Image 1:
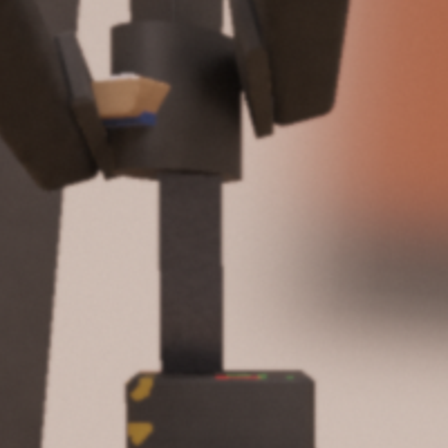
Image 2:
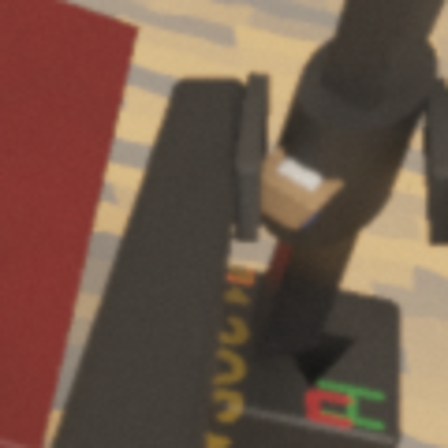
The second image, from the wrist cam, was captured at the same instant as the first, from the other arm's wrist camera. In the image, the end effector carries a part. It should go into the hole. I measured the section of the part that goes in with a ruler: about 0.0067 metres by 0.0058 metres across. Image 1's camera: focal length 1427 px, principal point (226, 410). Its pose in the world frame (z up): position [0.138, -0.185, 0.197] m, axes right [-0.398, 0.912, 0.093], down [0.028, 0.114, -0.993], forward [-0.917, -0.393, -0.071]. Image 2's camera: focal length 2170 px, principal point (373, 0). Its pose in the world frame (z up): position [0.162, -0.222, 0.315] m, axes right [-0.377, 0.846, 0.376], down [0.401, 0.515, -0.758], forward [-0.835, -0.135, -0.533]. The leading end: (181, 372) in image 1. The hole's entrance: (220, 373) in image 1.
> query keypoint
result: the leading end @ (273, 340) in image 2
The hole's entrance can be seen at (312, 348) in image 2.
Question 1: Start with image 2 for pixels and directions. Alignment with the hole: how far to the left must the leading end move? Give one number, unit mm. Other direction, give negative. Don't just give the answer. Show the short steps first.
Leading end at (273, 340), hole at (312, 348)
Gap along the axis ≈ 0.2 mm
Pushed straight in, it lands at (273, 341)
Its miss has a component of 39.4 px to the left
Scale that way ≈ 11.69 px/mm
Offset = 39.4 / 11.69 = 3.4 mm
Answer: -3.4
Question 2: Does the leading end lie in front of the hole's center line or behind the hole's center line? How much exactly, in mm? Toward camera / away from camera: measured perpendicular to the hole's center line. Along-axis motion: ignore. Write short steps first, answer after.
Image 2: leading end at (273, 340), hole at (312, 348)
Image 1: leading end at (181, 372), hole at (220, 373)
Let g be the gap along the axis, d the offset away from image 2's camera, and s the offset to the right in image 2
s ≈ -3.4 mm
In image 2 it looks -0.5 mm out along the axis: 0.74 g + 0.68 d + 0.01 s = -0.5
In image 1 it looks 0.1 mm out along the axis: 1.0 g + 0.04 d - 0.01 s = 0.1
Solving: g = 0.1 mm, d = -0.8 mm
Answer: 0.8 mm in front
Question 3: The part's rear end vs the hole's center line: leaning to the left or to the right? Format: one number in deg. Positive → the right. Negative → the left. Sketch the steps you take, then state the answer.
Leading end at (273, 340)
30 mm back along its center line: (371, 70)
If it were straight, that would be at (371, 70)
The difference has a component of 0.0 px to the right
At about 12.86 px/mm, that's 0.0 / 12.86 = 0.0 mm
Its rear end leans asin(0.0 / 30) = 0° that way
Answer: 0
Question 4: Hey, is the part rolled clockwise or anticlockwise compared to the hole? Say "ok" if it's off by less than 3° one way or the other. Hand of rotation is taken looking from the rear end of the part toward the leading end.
Clockwise
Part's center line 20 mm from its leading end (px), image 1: (179, 147)
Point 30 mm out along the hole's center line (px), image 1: (217, 34)
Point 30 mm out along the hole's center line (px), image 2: (413, 80)
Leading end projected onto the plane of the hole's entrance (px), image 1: (181, 374)
